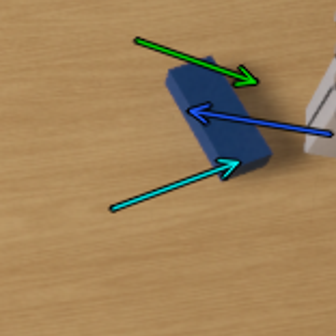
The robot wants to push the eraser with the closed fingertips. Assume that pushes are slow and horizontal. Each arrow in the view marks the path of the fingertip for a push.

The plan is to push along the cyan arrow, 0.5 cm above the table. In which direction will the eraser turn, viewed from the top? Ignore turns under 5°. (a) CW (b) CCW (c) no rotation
b
